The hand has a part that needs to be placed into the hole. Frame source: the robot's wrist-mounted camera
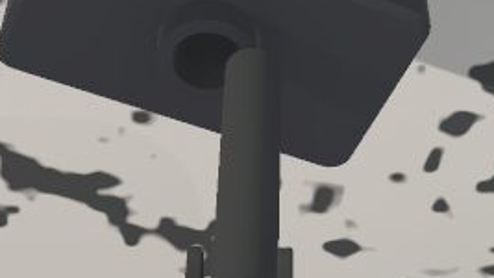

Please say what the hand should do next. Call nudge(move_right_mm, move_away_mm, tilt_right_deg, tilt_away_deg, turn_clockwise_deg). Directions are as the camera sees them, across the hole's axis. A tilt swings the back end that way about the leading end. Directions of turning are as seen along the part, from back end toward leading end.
nudge(-4.9, 0.1, 1, 0, 0)
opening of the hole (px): x=207, y=61
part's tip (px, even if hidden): x=253, y=65
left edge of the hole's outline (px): x=171, y=59
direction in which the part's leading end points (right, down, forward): [0.03, -0.67, 0.74]
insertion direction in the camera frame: [0.02, -0.67, 0.74]
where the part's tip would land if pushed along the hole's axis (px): x=254, y=63
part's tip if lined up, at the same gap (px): x=207, y=63
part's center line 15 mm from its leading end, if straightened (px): x=251, y=161
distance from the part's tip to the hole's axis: 4.9 mm
